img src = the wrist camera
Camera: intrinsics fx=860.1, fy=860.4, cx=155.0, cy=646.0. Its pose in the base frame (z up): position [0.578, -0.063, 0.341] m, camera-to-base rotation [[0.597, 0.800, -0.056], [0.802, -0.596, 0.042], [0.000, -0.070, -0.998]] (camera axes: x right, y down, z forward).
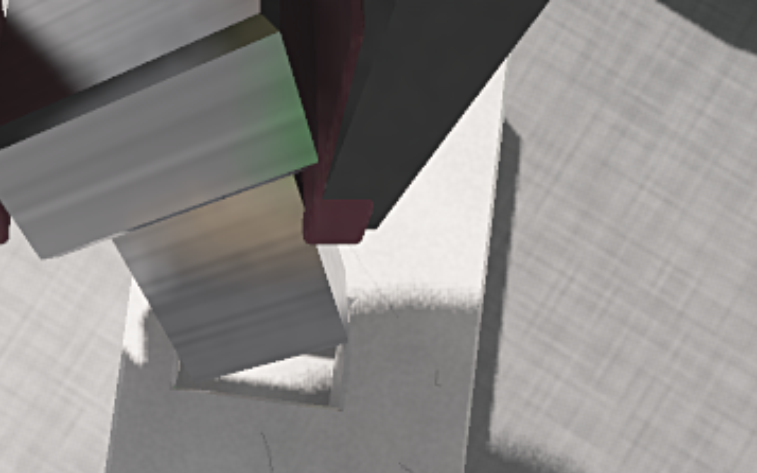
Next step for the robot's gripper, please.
Swing the gripped insert's top 29.8° to the right and 14.0° toward the viewer, pivoting on its leading end. Twist it 8.8° clockwise, as seen from its top. Shift the gripped insert 1.8 mm away from the viewer. Then guide it straight in.
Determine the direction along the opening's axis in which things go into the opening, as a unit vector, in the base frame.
[0.00, 0.00, -1.00]
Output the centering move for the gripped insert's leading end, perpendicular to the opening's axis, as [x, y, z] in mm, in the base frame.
[-1.4, 1.2, 0.0]
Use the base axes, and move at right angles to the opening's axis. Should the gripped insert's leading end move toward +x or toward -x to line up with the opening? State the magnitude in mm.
-x, 1.4 mm
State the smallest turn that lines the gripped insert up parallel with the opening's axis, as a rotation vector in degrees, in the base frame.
[-8, 32, 0]
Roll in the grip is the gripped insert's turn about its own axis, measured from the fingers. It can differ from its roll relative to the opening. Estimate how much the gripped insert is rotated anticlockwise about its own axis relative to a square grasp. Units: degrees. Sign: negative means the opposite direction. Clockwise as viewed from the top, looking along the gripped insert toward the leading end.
-3.7
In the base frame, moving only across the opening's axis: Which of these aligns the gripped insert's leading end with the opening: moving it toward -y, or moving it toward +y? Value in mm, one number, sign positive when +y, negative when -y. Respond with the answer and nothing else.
1.2
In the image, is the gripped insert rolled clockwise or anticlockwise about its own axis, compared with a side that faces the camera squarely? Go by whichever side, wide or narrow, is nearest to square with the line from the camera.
Clockwise
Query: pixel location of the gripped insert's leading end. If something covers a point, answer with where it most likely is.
(270, 331)
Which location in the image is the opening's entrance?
(263, 343)
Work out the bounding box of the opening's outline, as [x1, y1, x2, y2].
[175, 281, 351, 405]
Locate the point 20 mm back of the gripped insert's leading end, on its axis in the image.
(201, 171)
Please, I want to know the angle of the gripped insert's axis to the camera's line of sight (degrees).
47.6°
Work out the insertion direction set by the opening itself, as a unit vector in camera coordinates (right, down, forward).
[0.00, 0.07, 1.00]
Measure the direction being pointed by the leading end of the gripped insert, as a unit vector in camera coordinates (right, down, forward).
[0.41, 0.40, 0.82]
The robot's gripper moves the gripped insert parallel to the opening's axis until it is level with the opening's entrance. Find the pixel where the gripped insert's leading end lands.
(262, 359)
